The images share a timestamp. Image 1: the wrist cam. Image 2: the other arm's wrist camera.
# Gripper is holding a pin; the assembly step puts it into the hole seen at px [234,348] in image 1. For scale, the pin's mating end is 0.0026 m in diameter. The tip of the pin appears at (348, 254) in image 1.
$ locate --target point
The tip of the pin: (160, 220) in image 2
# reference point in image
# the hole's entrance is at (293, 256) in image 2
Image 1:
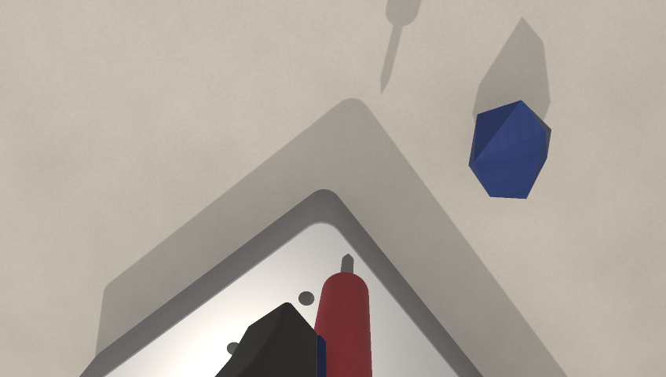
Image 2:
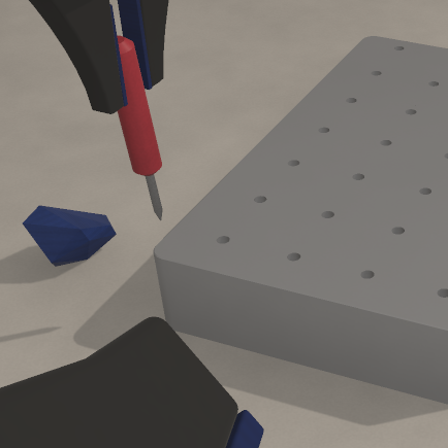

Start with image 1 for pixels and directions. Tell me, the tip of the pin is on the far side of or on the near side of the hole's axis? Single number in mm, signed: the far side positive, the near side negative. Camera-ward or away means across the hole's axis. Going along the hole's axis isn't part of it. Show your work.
Image 1: leading end at (348, 254), hole at (234, 348)
Image 2: leading end at (160, 220), hole at (293, 256)
Let g be the gap along the axis, d the offset away from image 1's camera, and s the offset to the right in image 1
s ≈ 22.7 mm
In image 1 it looks -25.7 mm out along the axis: 0.62 g + 0.78 d - 0.12 s = -25.7
In image 2 it looks -38.6 mm across the axis (right is positive): 0.98 d - 0.2 s = -38.6
Solving: g = 6.7 mm, d = -34.8 mm
=> -34.8
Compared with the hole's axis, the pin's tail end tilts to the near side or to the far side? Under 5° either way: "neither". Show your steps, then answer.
Leading end at (348, 254)
30 mm back along its center line: (342, 320)
If it were straight, that would be at (354, 333)
The difference has a component of 10.2 px to the near side
At about 5.57 px/mm, that's 10.2 / 5.57 = 1.8 mm
Its tail end leans asin(1.8 / 30) = 3° that way, so its leading end points to the far side
=> neither
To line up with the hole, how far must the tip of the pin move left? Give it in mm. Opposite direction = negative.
+22.7
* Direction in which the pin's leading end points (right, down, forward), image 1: [0.06, -0.20, 0.98]
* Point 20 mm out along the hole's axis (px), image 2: (289, 201)
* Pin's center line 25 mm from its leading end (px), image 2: (144, 153)
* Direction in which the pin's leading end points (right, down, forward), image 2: [0.01, 0.75, 0.66]
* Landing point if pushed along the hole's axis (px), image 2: (163, 238)
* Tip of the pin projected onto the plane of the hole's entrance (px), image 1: (347, 242)
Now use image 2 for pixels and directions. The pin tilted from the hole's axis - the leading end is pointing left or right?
Right
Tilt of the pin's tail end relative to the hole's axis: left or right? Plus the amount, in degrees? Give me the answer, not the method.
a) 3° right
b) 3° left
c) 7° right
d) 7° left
b
